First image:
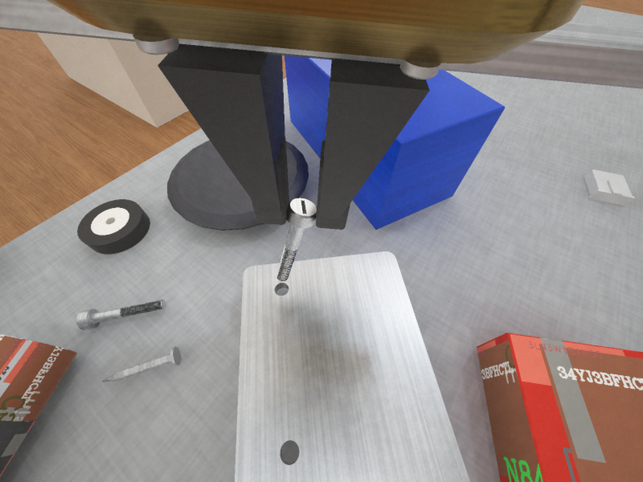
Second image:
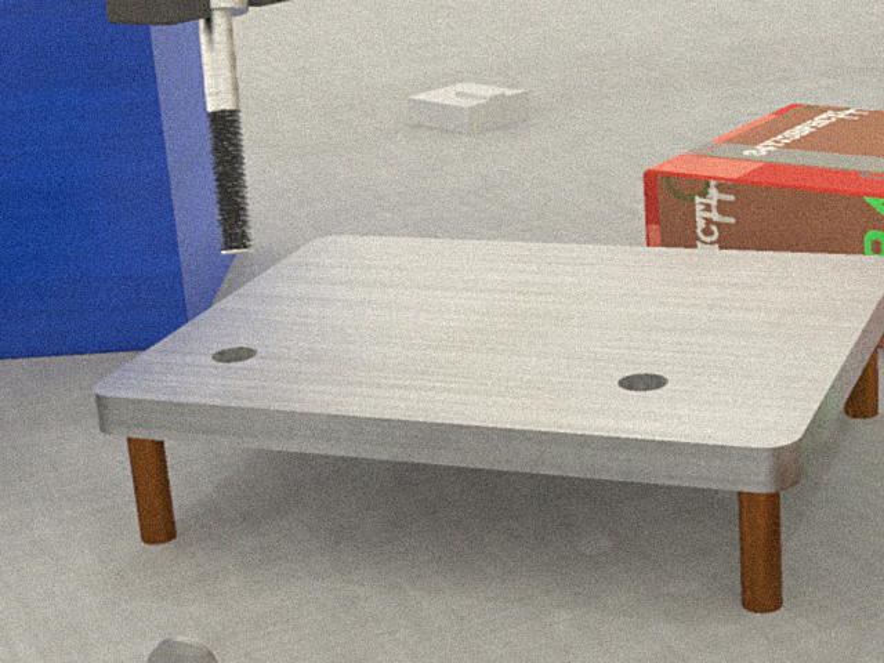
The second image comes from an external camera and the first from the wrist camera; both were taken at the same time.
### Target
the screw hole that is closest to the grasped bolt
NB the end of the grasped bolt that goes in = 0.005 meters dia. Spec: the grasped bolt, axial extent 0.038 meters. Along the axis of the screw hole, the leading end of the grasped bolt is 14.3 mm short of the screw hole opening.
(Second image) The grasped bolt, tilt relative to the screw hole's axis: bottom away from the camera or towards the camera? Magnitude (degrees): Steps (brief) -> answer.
If it were straight, the grasped bolt would be seen about 74° from end-on
It's seen about 93° from end-on
Its upper end leans 93 - 74 = 19° away from the camera, so its bottom points towards the camera
=> 19° towards

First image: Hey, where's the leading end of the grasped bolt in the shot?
[282, 277]

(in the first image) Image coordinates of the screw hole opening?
[281, 289]

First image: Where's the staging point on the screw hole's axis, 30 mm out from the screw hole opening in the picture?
[271, 255]

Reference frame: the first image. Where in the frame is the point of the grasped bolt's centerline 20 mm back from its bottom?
[292, 244]

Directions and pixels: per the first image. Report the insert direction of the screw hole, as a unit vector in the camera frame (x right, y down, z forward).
[-0.01, 0.56, 0.83]

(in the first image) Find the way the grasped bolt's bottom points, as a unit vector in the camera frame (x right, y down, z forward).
[-0.28, 0.68, 0.68]

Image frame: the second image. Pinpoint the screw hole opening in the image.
[234, 354]

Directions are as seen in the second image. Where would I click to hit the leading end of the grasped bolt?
[236, 252]

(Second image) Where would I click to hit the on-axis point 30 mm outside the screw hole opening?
[208, 144]

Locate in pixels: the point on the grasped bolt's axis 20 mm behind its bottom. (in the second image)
[222, 107]

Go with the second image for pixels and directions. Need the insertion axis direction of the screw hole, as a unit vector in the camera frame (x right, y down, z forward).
[0.08, 0.94, 0.32]

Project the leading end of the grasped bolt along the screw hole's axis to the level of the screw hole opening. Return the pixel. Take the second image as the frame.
[248, 350]

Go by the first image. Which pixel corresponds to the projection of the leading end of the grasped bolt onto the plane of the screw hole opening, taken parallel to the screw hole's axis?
[285, 291]
